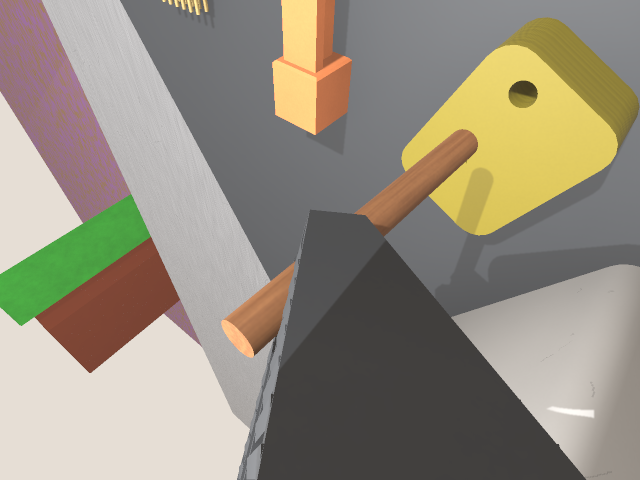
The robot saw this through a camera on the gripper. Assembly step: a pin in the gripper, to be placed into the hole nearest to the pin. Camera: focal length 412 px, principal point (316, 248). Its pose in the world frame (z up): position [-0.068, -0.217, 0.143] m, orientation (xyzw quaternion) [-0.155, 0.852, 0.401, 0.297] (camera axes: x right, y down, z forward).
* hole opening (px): (522, 94)
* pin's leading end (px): (463, 143)
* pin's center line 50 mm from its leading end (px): (332, 257)
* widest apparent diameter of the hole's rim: 30 px
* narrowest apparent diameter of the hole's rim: 27 px
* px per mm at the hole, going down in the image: 3.8
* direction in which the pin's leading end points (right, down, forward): [0.65, -0.54, 0.53]
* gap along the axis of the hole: 25.4 mm
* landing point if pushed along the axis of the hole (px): (505, 100)
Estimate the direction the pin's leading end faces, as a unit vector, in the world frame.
[-0.03, 0.06, -1.00]
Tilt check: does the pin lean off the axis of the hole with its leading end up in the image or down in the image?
down
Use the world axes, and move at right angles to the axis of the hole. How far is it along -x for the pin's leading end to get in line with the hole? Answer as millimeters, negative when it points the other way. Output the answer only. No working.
3.4
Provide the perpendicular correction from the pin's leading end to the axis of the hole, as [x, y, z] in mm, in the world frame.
[-3.4, -3.0, 0.0]
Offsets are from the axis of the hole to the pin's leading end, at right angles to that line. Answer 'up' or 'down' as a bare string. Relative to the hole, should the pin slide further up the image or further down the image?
up
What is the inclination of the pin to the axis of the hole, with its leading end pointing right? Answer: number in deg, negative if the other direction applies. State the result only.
2
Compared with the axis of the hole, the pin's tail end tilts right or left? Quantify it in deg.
left, 2°
